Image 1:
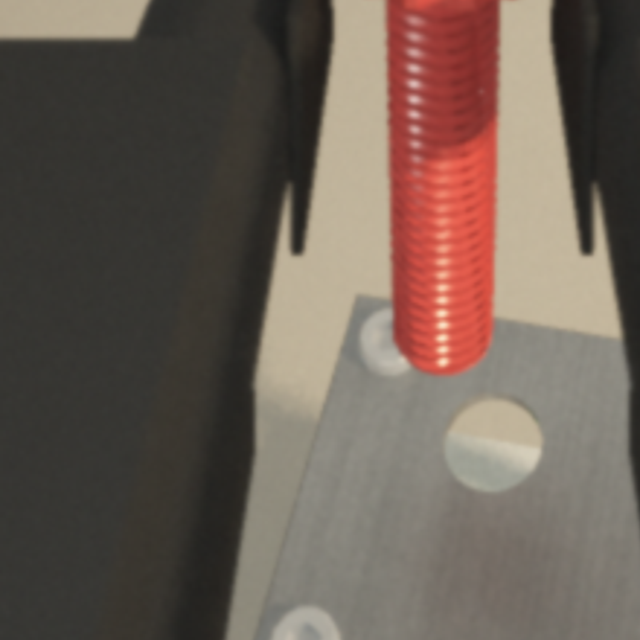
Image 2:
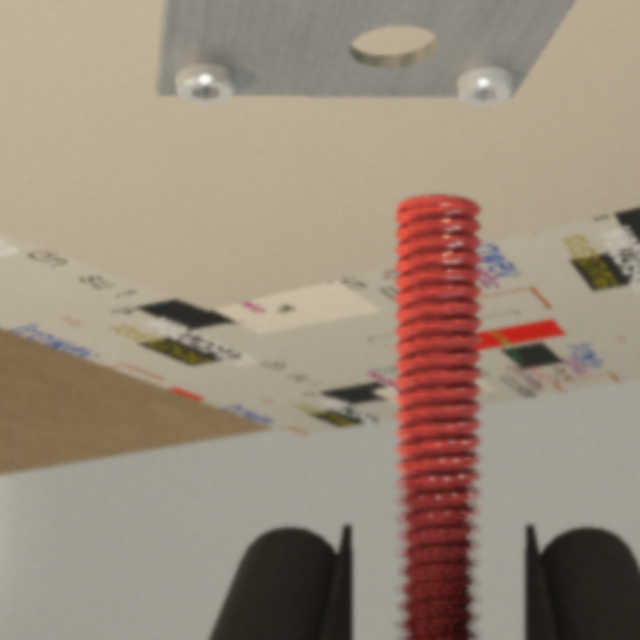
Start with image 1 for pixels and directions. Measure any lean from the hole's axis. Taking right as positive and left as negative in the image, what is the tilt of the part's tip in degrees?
-7°
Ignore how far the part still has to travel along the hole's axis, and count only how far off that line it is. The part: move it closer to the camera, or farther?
Closer
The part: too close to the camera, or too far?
Too far
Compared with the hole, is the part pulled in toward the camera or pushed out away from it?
Pushed out
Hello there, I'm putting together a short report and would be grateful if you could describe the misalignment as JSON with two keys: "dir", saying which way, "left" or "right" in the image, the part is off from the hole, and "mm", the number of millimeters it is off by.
{"dir": "left", "mm": 3}
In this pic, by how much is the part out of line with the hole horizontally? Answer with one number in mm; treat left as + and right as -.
+3 mm
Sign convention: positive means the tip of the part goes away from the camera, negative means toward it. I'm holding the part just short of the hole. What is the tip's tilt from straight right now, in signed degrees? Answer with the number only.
-4
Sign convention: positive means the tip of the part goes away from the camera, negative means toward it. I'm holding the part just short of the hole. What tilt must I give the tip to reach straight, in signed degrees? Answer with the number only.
4
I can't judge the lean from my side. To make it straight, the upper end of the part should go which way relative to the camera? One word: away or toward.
toward
